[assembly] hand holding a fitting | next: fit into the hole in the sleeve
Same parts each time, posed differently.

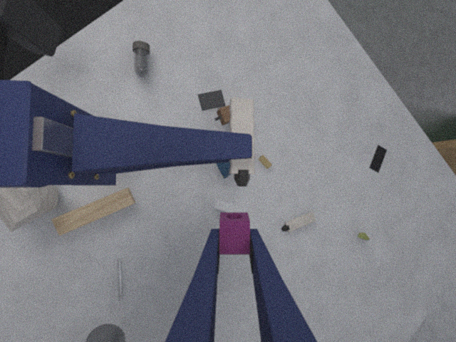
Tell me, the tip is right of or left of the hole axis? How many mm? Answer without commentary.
Right, 5.8 mm

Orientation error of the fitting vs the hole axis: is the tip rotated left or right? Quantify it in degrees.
0°
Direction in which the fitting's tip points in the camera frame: [0.00, 1.00, -0.06]

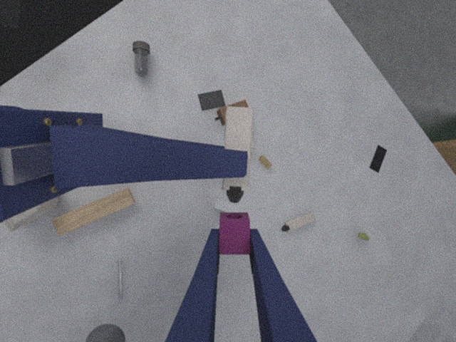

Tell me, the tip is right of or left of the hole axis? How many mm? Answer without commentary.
0.0 mm

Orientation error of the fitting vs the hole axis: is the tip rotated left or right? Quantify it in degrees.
Left, 3°

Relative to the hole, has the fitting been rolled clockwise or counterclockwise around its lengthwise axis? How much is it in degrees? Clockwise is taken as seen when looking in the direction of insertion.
0°
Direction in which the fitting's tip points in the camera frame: [-0.05, 0.98, 0.20]

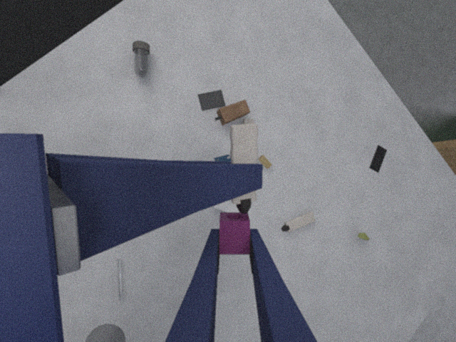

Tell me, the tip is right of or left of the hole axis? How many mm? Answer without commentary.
Right, 7.4 mm

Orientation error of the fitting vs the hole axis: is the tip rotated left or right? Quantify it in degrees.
Right, 1°
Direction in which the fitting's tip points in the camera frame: [0.02, 0.93, 0.36]

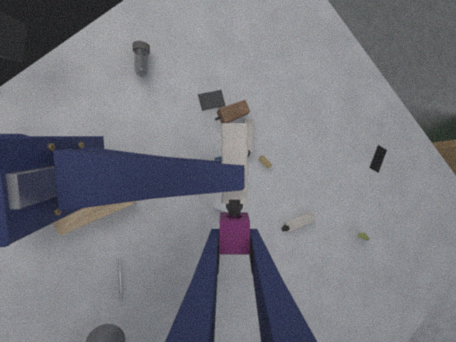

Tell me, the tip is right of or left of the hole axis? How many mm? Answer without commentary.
0.0 mm

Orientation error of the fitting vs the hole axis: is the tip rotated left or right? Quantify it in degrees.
0°

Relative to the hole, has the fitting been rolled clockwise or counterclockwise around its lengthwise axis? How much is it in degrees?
0°
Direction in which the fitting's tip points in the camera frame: [0.00, 0.99, 0.14]

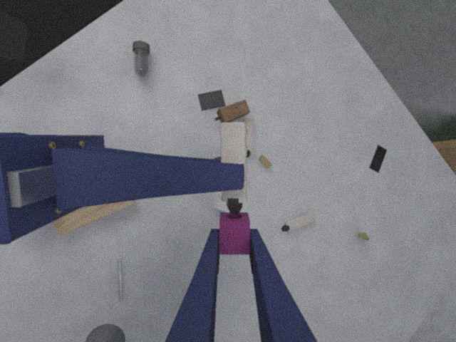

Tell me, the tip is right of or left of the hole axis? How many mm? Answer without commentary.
Right, 0.1 mm

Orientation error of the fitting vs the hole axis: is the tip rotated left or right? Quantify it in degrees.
Right, 1°
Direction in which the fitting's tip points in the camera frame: [0.02, 0.99, 0.15]

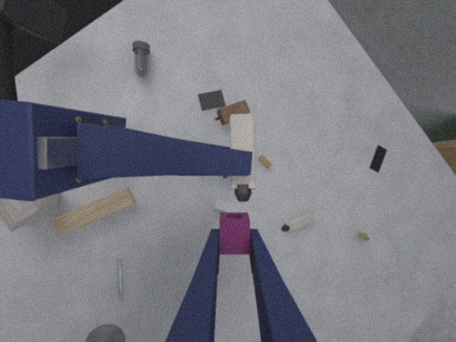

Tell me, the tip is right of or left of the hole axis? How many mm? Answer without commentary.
Right, 6.6 mm

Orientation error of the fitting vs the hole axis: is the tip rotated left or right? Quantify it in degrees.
Right, 1°

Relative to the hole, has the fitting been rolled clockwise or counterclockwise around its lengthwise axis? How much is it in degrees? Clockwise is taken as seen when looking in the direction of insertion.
Clockwise, 5°
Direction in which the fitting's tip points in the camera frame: [0.01, 0.99, -0.16]

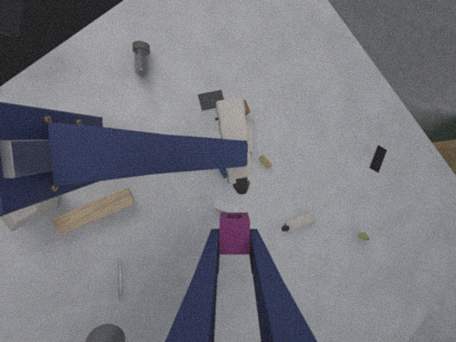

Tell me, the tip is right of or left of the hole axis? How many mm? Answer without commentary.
Right, 6.2 mm

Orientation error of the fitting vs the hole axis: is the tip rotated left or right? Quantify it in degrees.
Right, 8°

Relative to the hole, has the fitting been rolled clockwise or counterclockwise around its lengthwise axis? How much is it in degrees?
Counterclockwise, 10°
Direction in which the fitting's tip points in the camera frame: [0.15, 0.96, 0.22]
